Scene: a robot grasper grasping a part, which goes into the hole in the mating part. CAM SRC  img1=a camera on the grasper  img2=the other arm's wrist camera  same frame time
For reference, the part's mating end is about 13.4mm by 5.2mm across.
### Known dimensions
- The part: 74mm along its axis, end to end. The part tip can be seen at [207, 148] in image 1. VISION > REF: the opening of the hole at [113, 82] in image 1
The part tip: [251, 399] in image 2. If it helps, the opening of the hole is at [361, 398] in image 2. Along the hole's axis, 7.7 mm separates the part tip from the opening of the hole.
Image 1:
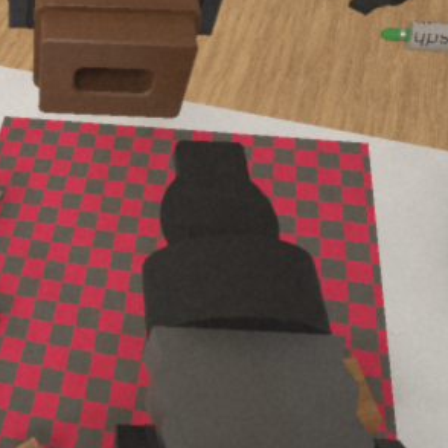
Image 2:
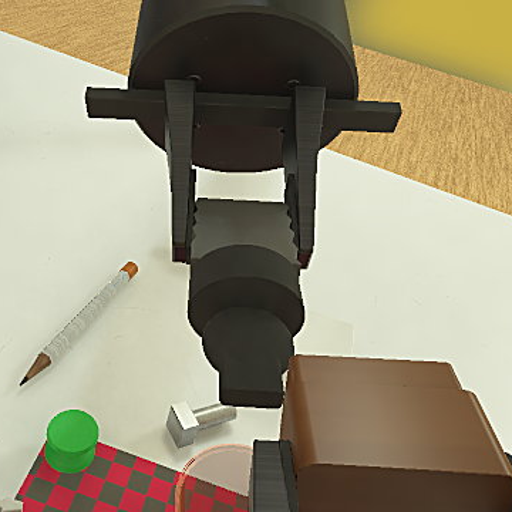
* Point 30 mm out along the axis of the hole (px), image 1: [119, 213]
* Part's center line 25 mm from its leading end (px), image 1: [225, 261]
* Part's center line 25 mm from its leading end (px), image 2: [246, 319]
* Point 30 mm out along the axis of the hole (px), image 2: [334, 297]
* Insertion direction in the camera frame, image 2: [-0.05, 0.44, -0.90]
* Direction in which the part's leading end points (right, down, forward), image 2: [-0.05, 0.44, -0.90]
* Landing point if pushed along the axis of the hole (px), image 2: [253, 429]
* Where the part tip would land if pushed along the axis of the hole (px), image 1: [203, 119]
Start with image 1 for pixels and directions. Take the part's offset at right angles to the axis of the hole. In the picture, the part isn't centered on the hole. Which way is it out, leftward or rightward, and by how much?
Rightward, 16.8 mm
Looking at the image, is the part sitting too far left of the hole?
No
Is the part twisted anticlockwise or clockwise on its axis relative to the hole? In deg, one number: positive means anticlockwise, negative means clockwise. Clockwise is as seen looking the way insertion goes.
+1
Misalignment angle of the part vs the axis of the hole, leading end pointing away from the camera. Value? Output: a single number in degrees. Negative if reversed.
0
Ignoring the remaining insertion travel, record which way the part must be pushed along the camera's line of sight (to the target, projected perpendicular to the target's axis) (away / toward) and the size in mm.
Toward, 14.1 mm
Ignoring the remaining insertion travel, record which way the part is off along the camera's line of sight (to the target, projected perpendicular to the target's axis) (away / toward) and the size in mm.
Away, 14.1 mm
